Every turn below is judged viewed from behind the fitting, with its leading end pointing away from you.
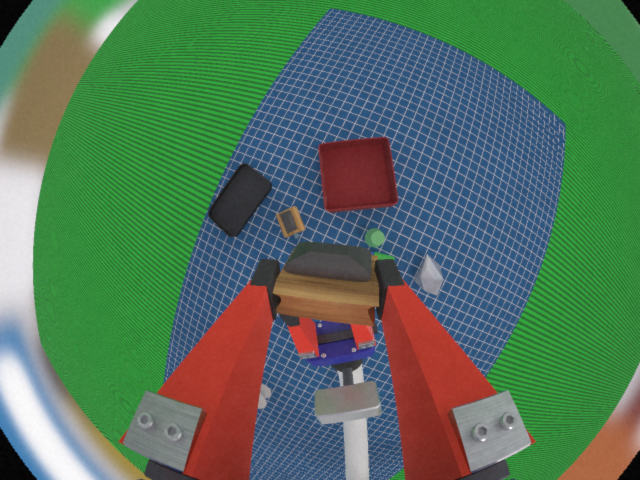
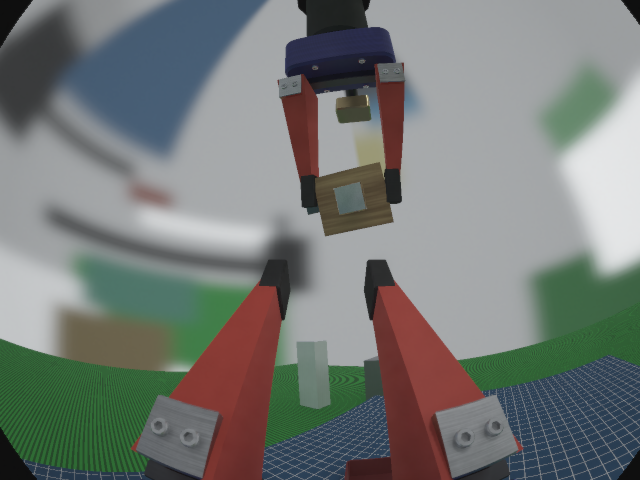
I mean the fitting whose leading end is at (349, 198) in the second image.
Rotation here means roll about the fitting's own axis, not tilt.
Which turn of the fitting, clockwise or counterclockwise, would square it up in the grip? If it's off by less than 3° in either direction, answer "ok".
counterclockwise
